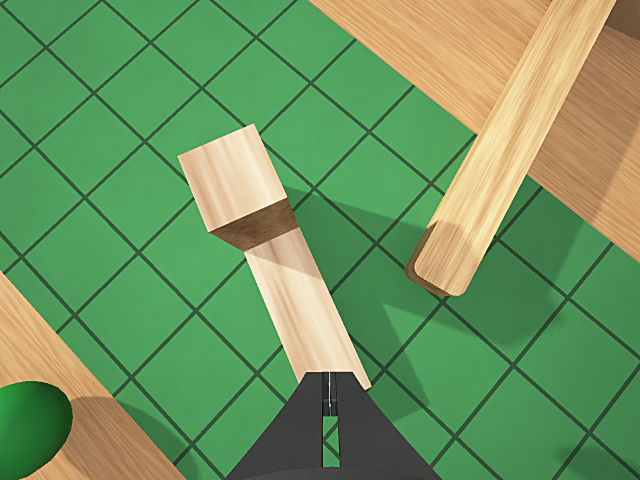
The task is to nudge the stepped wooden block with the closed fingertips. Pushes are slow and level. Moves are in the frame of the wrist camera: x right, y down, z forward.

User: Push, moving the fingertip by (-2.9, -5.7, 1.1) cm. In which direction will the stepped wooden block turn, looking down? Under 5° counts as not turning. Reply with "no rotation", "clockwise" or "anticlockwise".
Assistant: no rotation

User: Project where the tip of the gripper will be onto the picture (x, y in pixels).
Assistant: (249, 212)

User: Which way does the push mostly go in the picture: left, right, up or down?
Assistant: up

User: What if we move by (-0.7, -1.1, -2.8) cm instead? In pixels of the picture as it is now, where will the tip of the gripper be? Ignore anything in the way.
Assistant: (303, 379)

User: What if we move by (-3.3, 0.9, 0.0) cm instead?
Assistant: (230, 404)
